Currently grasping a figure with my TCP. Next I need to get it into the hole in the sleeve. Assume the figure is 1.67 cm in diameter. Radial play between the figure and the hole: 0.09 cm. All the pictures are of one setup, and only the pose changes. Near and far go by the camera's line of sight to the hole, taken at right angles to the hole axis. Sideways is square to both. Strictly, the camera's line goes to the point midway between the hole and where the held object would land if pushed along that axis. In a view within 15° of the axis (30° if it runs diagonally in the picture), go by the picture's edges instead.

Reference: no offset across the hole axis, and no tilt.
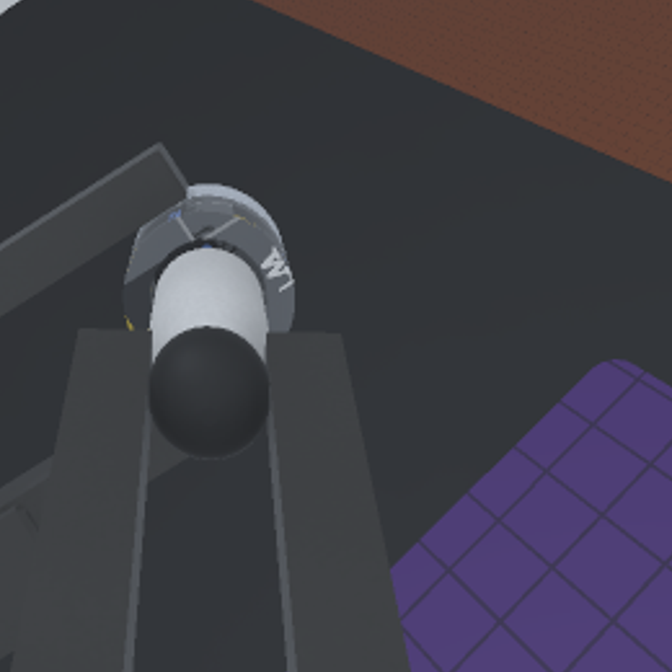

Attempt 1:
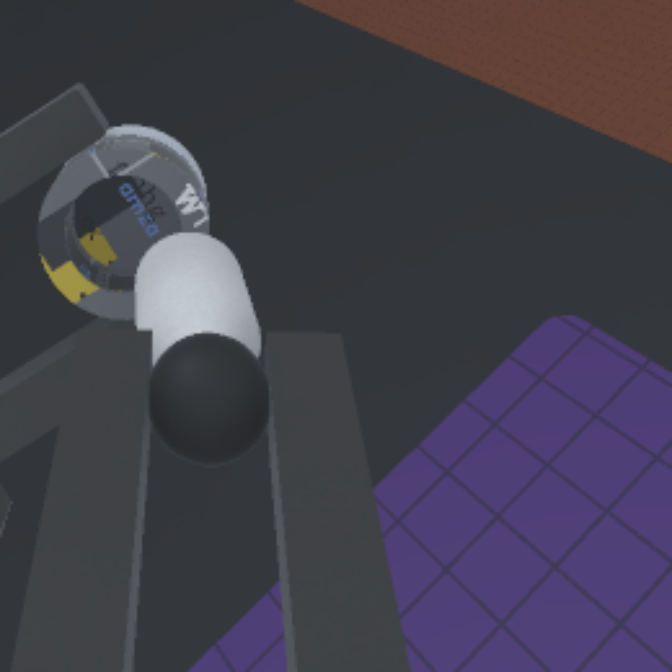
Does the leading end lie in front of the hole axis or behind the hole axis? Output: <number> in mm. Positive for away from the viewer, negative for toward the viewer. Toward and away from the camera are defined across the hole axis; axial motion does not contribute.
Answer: 6.3

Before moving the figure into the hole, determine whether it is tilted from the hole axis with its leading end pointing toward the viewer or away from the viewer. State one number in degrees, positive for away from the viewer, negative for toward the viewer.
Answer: -4

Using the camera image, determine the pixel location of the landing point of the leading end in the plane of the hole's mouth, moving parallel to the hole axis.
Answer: (188, 281)

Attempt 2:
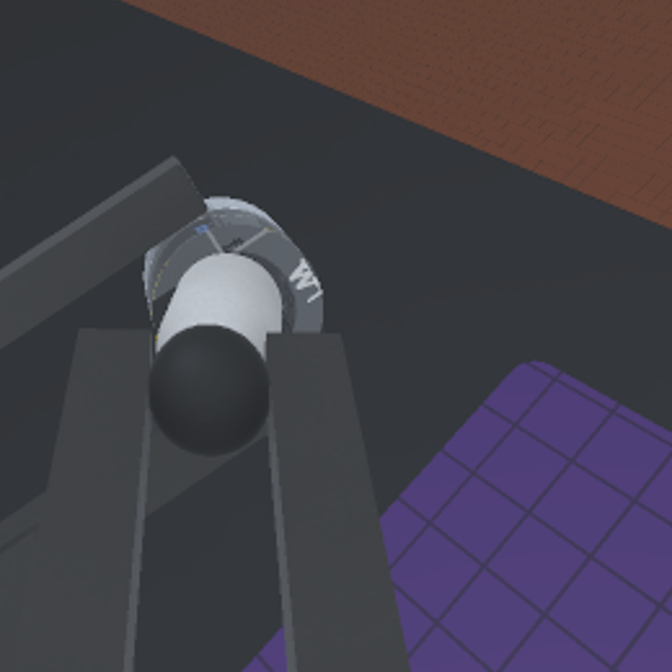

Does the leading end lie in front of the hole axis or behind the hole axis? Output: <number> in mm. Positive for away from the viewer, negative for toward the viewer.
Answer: -1.8

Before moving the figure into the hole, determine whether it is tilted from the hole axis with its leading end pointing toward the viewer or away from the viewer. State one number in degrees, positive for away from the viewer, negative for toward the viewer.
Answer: 6

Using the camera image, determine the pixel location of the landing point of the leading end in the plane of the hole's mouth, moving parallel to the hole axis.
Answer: (226, 304)

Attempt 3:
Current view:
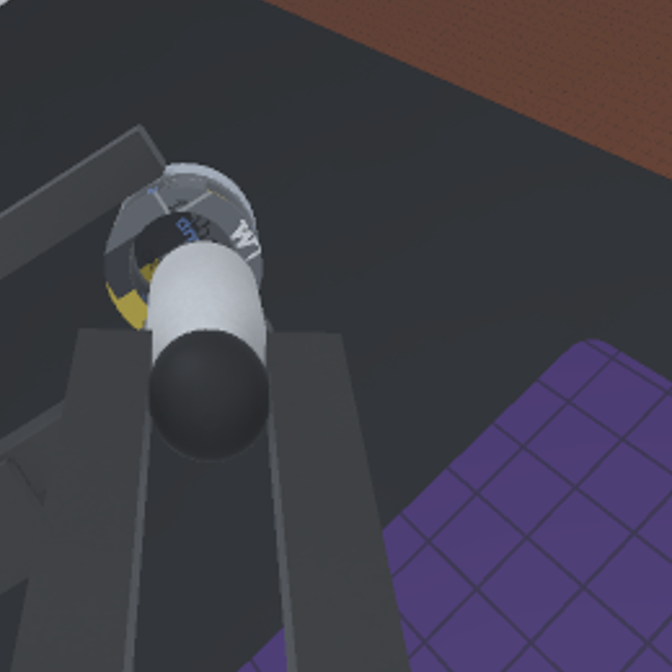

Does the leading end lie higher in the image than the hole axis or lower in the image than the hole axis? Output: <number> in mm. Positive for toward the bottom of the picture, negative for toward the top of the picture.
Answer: 0.0

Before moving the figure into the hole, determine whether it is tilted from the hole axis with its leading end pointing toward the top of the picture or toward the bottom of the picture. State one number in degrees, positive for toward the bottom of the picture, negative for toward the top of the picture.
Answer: -2

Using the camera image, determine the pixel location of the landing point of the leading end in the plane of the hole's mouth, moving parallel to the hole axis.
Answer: (203, 266)

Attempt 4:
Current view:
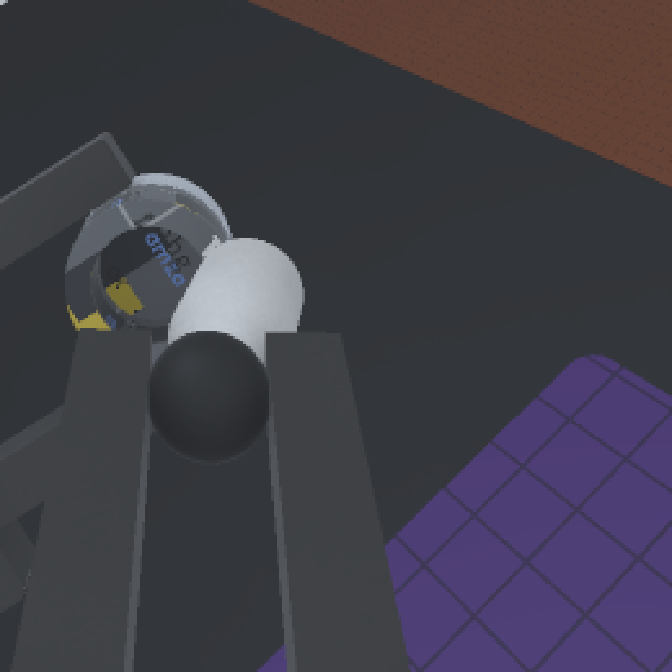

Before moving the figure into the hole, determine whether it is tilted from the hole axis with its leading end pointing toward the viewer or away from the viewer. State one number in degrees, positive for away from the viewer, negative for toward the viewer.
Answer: -4

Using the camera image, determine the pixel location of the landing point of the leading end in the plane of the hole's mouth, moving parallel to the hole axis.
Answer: (248, 287)
